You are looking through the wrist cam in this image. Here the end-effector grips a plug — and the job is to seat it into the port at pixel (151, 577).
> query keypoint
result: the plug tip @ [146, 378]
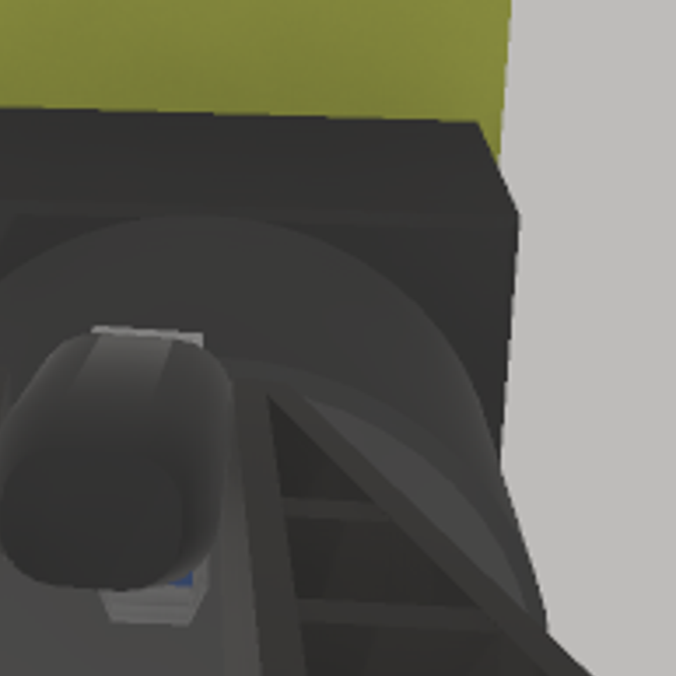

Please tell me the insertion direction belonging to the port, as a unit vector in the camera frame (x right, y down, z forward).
[0.04, -0.27, 0.96]
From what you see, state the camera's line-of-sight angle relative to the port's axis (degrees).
30
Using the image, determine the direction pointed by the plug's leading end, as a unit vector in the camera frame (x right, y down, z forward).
[0.10, -0.01, 0.99]
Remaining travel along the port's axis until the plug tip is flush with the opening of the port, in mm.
4.6 mm
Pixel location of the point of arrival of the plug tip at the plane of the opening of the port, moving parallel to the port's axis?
[147, 352]
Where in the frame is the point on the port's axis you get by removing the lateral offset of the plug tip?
[151, 609]
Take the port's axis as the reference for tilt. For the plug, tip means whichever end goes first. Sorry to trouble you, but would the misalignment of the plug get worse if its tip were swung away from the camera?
Yes
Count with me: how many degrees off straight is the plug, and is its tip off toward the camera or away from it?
15 degrees, away from the camera.
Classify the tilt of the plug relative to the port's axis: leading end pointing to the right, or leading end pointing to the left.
Right
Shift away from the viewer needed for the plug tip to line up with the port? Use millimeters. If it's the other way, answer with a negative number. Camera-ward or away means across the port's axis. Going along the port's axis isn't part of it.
19.2
